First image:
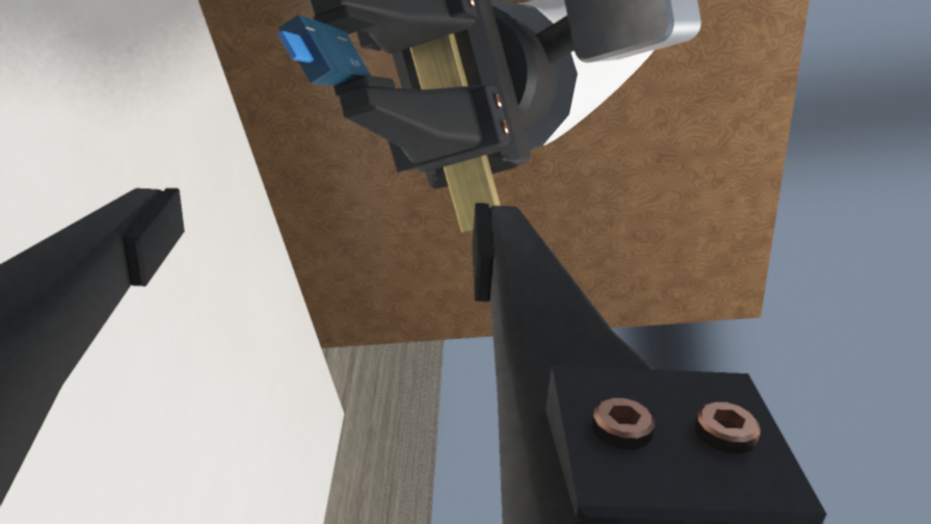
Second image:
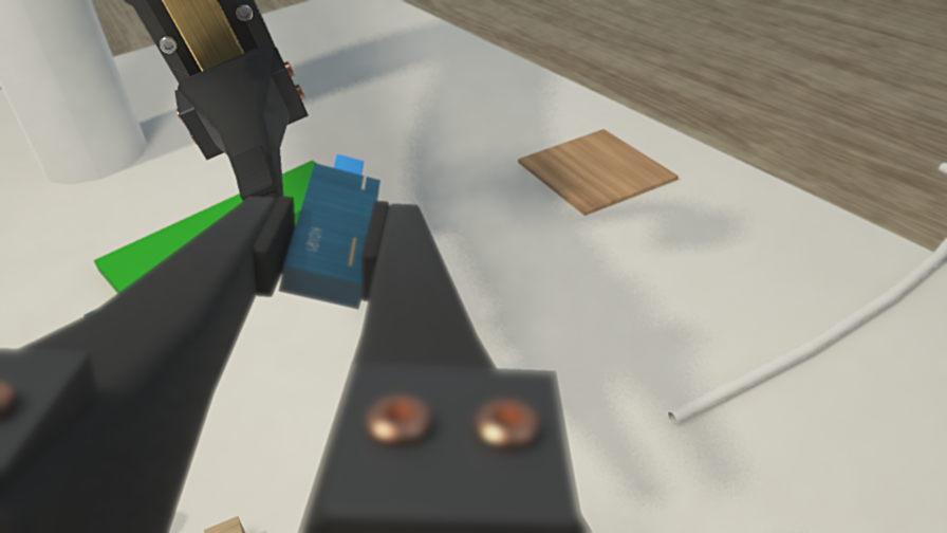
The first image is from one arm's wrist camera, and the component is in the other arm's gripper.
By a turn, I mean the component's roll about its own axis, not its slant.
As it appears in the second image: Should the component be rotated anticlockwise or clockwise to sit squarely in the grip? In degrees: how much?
14° anticlockwise
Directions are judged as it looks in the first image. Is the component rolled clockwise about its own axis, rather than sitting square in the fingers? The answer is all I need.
No
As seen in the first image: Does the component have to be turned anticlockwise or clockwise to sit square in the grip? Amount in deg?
14° clockwise
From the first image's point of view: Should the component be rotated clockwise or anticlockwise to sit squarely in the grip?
Clockwise
